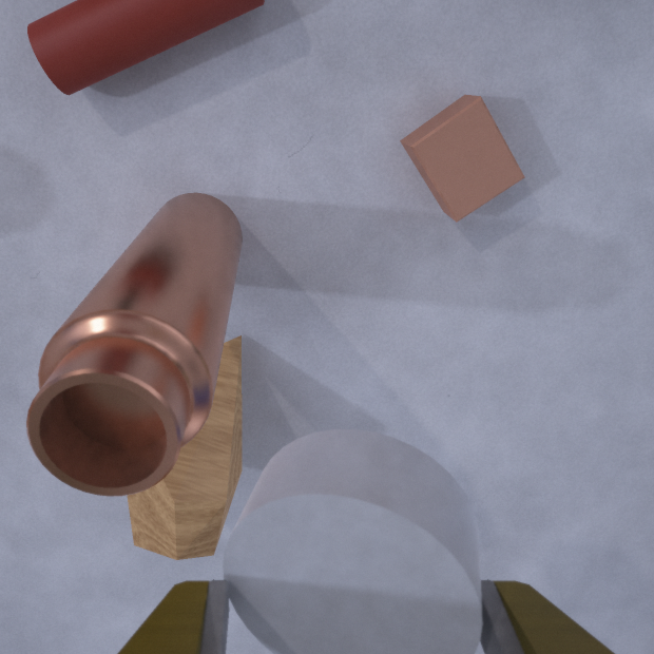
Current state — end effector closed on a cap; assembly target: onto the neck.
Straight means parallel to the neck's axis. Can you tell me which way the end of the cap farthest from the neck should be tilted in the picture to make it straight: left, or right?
Right

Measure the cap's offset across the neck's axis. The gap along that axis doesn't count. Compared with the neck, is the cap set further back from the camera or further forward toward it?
Further back

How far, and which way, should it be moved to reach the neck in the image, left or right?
33.0 mm left

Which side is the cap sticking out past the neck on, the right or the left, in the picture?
right
